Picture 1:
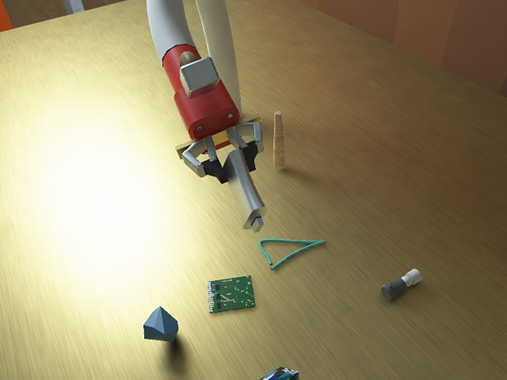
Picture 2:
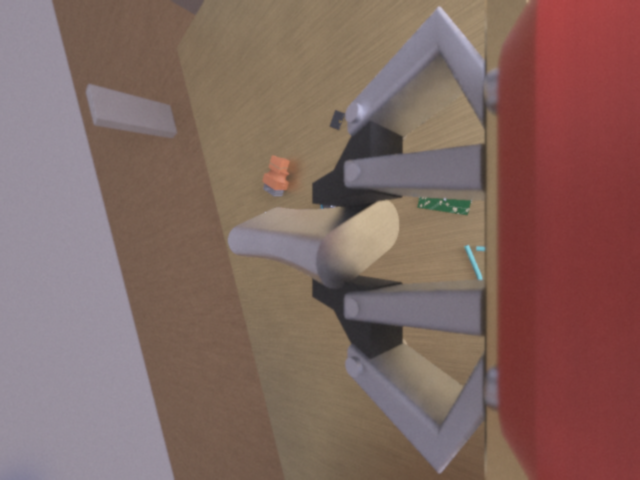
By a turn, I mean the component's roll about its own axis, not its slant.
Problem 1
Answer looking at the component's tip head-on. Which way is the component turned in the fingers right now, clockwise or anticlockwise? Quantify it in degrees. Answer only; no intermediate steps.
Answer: 27 degrees clockwise
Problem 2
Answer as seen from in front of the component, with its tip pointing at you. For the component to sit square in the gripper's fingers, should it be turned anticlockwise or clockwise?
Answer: anticlockwise
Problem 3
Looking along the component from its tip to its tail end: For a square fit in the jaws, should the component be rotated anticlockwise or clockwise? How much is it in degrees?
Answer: 27 degrees anticlockwise
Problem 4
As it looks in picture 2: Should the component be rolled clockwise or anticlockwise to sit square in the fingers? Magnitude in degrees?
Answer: 27 degrees clockwise
